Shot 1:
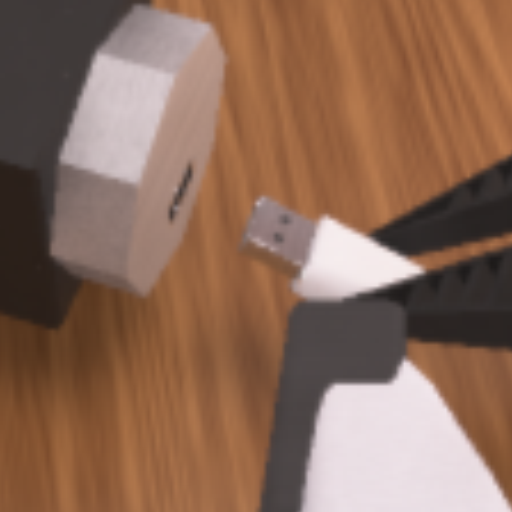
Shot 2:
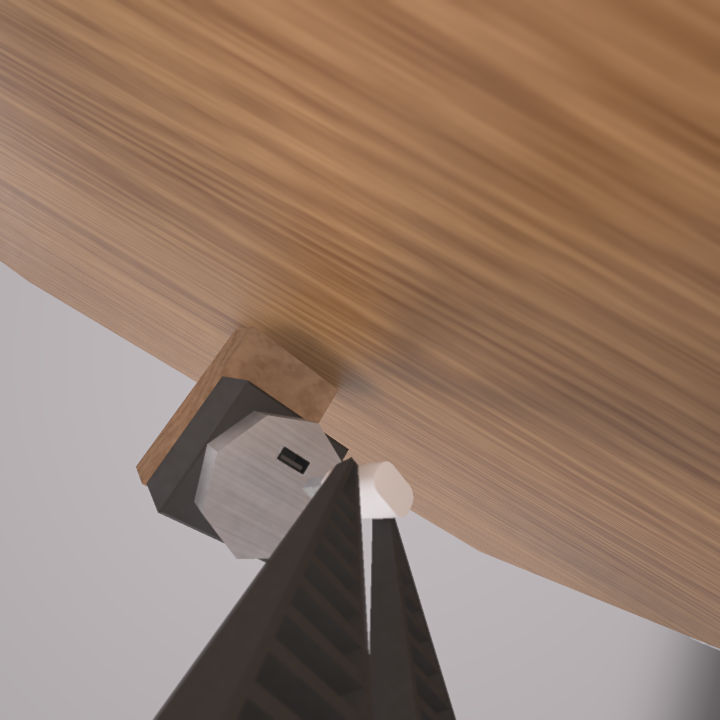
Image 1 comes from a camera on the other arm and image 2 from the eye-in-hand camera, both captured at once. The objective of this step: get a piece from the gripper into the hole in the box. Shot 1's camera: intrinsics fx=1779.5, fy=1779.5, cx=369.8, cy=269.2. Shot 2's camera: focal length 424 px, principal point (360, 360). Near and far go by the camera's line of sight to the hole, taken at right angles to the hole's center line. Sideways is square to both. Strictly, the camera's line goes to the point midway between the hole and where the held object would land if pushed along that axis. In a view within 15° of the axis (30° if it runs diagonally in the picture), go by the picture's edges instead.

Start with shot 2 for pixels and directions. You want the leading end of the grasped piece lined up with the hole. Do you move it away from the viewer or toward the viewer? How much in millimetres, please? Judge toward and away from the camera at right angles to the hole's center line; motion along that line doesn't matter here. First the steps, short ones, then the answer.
Shot 2: leading end at (316, 495), hole at (293, 460)
Shot 1: leading end at (249, 222), hole at (181, 191)
Let g be the gap along the axis, d the offset away from shot 2's camera, and s the offset downward in shot 2
s ≈ 6.1 mm
In shot 2 it looks 12.0 mm out along the axis: 0.45 g + 0.89 d - 0.04 s = 12.0
In shot 1 it looks 13.5 mm out along the axis: 0.98 g - 0.11 d - 0.18 s = 13.5
Solving: g = 15.6 mm, d = 5.9 mm
Final answer: toward, 5.9 mm
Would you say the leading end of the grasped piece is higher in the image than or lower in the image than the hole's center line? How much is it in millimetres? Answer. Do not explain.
lower, 6.1 mm
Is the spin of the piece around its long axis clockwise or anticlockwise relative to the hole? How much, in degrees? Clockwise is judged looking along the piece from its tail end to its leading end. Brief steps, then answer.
Across its leading end, its midline runs from (312, 501) to (320, 490)
Matched to the hole, that would run from (314, 502) to (318, 489)
So it's rolled about 16° clockwise
Final answer: clockwise, 16°
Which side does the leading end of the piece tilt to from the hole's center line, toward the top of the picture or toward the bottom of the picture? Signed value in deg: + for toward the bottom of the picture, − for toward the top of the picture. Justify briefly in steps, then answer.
Leading end at (316, 495)
30 mm back along its center line: (381, 490)
If it were straight, that would be at (365, 526)
The difference has a component of 39.4 px toward the top of the picture
At about 3.8 px/mm, that's 39.4 / 3.8 = 10.4 mm
Its tail end leans asin(10.4 / 30) = 20° that way, so its leading end points toward the bottom of the picture
Final answer: 20
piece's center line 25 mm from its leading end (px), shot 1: (367, 284)
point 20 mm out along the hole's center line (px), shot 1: (281, 221)
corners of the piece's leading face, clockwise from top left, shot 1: (261, 194), (246, 236), (236, 251), (251, 209)
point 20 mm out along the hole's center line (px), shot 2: (318, 473)
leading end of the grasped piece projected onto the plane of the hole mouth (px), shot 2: (297, 483)
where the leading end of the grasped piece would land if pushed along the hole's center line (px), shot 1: (169, 198)
